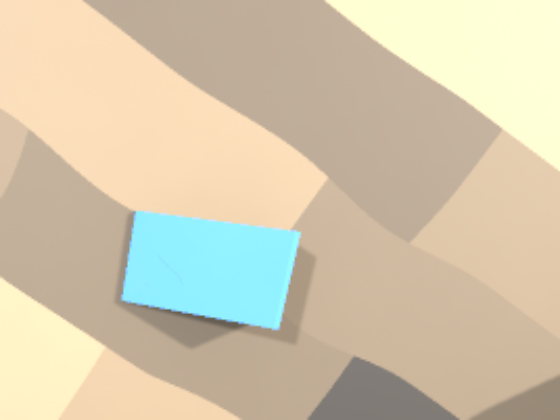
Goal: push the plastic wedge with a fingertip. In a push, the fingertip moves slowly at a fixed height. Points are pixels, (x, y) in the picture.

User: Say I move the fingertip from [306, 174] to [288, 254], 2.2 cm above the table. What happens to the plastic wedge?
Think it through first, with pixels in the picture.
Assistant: In the picture, it goes mostly down.
The center of mass is at [222, 270]. Projected to the push's height, it's at [229, 272].
The push's line passes right of the center of mass.
Pushing down, right of the center of mass, turns it clockwise.
Answer: It slides, and turns clockwise by about 15° (seen from above).
